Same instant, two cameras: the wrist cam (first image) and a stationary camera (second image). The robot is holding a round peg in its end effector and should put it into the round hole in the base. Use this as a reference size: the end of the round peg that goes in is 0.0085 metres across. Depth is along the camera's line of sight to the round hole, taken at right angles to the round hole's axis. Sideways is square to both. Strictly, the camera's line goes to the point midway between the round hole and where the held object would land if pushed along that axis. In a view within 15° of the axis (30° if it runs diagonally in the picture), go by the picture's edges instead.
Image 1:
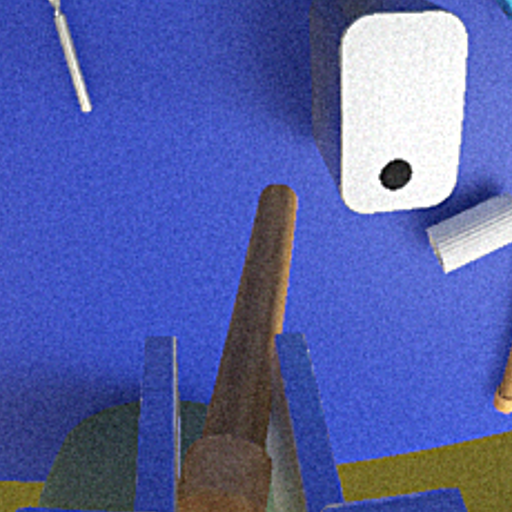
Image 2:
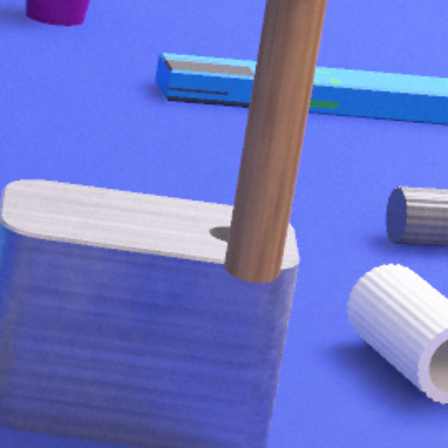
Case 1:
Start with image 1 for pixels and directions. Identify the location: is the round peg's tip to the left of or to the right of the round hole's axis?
Left

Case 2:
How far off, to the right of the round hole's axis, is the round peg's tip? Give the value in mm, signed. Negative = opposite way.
-27

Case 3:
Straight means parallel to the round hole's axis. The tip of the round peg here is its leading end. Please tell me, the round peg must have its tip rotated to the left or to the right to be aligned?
To the left.

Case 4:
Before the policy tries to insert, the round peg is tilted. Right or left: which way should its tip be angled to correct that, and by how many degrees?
Left, 11 degrees

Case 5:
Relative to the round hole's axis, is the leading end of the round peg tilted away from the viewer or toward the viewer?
Away
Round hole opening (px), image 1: x=396, y=174
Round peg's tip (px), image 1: x=278, y=200
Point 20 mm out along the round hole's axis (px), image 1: x=425, y=219
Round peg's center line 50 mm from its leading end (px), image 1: x=249, y=362
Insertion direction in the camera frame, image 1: [-0.04, -0.46, 0.89]
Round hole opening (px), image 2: x=235, y=235
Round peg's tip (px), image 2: x=252, y=267
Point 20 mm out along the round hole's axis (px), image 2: x=255, y=118
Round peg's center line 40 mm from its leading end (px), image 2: x=291, y=33
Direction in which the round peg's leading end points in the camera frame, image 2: [-0.05, 0.86, 0.51]
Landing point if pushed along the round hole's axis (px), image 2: x=247, y=296
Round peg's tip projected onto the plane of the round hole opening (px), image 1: x=275, y=190

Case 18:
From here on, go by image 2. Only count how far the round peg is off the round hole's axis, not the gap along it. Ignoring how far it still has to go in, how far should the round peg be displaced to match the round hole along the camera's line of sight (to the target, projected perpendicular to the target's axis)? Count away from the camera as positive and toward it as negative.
+29 mm

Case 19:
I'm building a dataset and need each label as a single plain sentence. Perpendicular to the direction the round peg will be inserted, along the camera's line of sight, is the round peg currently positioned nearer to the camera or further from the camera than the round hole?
It is positioned nearer to the camera.
